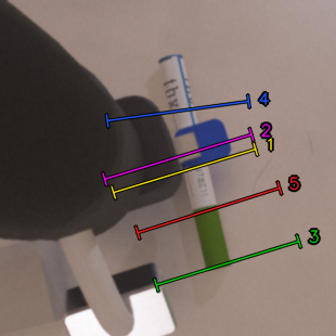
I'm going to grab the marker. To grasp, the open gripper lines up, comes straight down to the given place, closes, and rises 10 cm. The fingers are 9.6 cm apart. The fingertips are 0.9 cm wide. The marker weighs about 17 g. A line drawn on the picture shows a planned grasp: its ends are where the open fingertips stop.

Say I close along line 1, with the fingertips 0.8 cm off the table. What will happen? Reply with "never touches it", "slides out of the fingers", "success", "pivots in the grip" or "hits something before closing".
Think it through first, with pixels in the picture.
Open fingertips: (113, 192) and (255, 149)
Way in: clear.
The fingers overlap it by 0.9 cm from their tips.
Width at the pads: 1.6 cm
Once gripped, the pads press on it head-on.
Weight: about 17 g
Center of mass: (194, 163), 0.3 cm horizontally from the middle of where it's gripped
The pads can hold that.
Answer: success
